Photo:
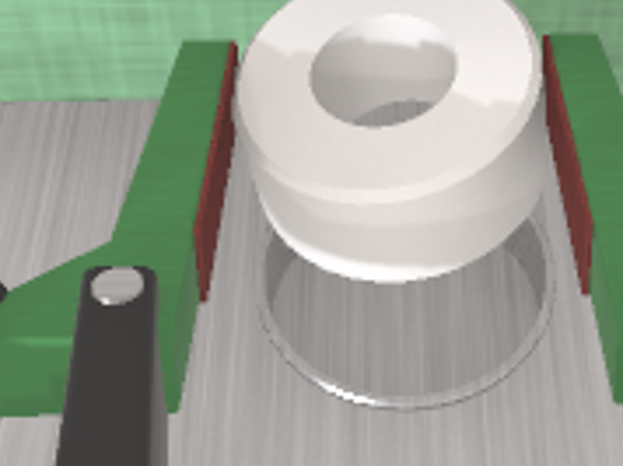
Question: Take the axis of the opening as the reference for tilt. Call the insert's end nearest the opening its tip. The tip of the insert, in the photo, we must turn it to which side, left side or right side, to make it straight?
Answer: left
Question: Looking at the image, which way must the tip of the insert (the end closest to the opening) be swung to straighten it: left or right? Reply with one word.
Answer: left
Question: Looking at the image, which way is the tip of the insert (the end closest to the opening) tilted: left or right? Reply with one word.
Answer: right
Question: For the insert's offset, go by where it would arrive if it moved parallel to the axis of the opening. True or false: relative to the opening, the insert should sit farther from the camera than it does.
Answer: False
